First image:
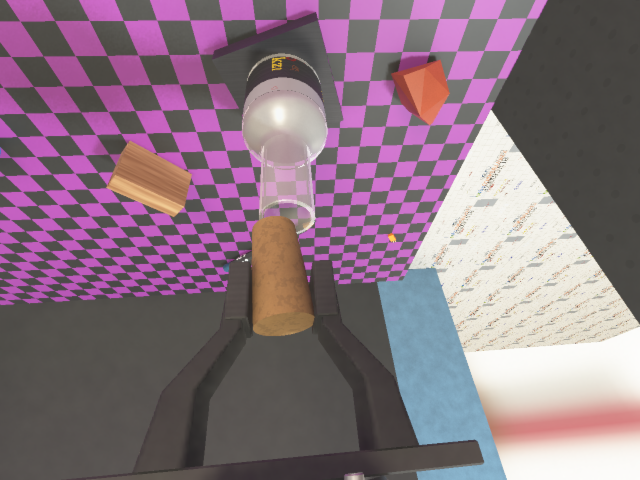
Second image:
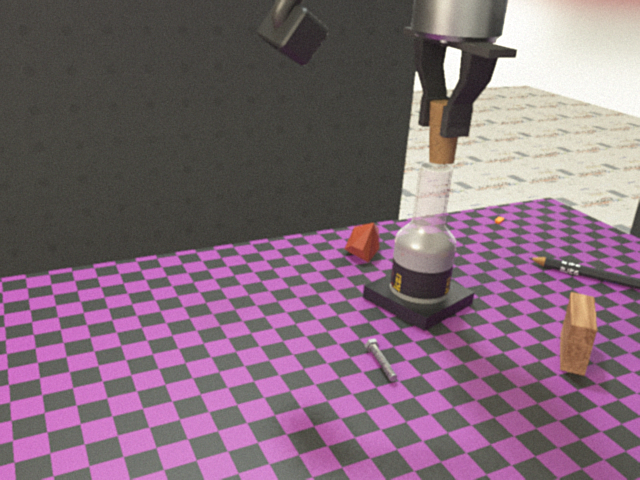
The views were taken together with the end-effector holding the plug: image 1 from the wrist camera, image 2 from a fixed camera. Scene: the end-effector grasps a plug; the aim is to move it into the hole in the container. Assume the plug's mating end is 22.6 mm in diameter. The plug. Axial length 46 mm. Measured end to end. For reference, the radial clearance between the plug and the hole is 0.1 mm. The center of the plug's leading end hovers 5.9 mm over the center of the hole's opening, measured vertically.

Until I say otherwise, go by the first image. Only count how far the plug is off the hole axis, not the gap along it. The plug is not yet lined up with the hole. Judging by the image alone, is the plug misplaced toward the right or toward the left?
Toward the left

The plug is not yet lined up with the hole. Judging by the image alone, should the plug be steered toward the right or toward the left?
Toward the right

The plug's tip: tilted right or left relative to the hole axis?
Left

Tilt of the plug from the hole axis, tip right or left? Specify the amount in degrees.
Left, 6°

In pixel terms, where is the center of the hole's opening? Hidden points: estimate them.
(287, 219)

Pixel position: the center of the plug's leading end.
(273, 229)

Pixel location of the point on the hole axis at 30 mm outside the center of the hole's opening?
(288, 274)

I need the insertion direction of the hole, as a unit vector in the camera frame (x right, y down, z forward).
[-0.08, -0.82, 0.57]

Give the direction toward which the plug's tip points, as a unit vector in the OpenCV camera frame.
[-0.18, -0.81, 0.56]

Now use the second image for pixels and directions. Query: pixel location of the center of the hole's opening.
(436, 166)

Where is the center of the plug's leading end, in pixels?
(441, 161)

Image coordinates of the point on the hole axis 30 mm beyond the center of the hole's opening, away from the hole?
(441, 129)

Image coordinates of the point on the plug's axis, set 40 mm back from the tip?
(446, 109)

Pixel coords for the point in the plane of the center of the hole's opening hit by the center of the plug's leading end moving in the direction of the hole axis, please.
(440, 169)

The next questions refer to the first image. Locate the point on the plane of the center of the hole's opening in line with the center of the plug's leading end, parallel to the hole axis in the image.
(273, 219)

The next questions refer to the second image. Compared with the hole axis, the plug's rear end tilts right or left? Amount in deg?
Left, 3°

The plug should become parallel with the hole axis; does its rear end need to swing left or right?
Right
